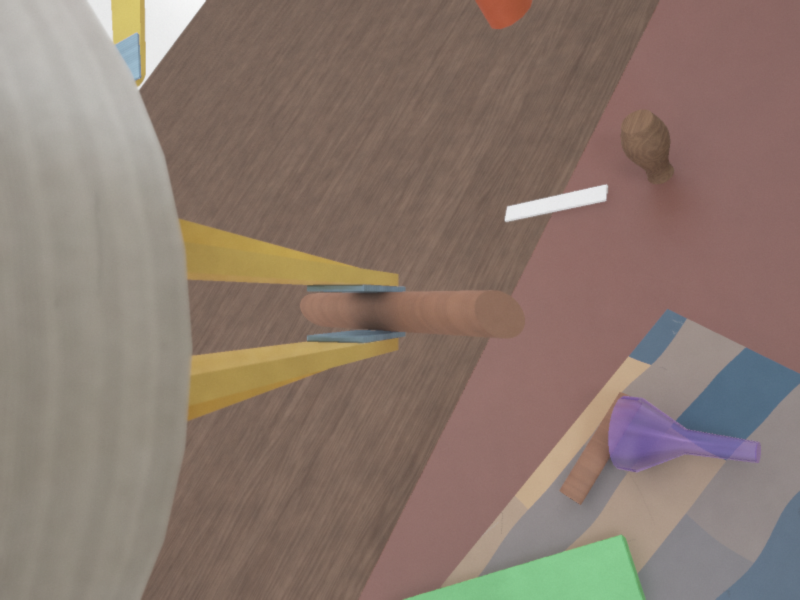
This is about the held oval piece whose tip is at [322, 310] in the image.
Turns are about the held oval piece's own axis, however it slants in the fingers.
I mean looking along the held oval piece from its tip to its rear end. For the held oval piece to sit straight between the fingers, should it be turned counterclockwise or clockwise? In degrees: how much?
17 degrees clockwise
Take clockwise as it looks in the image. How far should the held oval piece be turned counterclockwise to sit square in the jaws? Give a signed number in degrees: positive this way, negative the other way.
17
